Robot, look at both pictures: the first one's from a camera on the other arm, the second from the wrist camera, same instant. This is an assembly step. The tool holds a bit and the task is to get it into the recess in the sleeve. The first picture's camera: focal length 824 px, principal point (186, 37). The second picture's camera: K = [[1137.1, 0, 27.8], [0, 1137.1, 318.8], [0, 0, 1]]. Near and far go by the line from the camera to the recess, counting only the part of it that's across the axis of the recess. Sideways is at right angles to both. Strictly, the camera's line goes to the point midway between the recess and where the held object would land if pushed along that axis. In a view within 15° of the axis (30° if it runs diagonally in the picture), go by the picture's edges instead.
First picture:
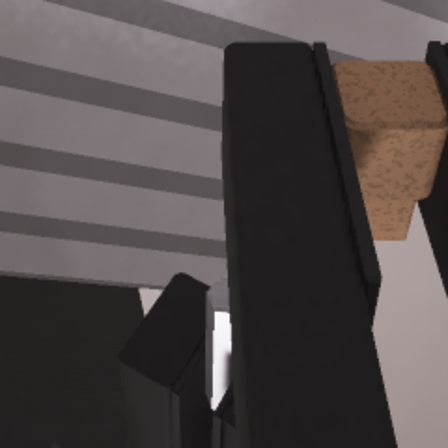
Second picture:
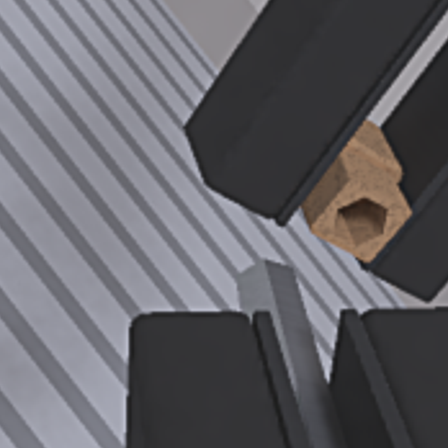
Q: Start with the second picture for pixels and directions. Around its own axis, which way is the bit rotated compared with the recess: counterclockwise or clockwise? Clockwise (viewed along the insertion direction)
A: Counterclockwise
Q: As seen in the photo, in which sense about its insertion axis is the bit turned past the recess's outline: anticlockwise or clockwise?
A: anticlockwise
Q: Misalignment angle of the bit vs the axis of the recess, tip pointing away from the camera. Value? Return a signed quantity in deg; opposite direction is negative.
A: -1
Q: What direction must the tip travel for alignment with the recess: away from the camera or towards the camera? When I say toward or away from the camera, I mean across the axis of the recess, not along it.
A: Away
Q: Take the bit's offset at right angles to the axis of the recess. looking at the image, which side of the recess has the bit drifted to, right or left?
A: left
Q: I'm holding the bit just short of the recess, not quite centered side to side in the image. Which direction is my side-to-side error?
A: Leftward.
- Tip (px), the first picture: (228, 294)
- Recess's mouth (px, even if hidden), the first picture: (363, 213)
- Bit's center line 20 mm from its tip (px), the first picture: (225, 356)
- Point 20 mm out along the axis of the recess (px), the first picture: (347, 294)
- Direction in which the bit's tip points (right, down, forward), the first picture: [-0.01, -0.76, -0.65]
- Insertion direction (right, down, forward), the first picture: [-0.01, -0.78, -0.63]
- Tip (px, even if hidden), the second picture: (264, 282)
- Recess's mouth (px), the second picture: (360, 221)
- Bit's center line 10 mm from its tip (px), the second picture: (278, 335)
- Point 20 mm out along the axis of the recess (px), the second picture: (398, 307)
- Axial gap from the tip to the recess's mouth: 24 mm
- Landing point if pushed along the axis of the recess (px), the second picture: (234, 179)
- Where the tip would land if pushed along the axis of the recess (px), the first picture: (232, 197)
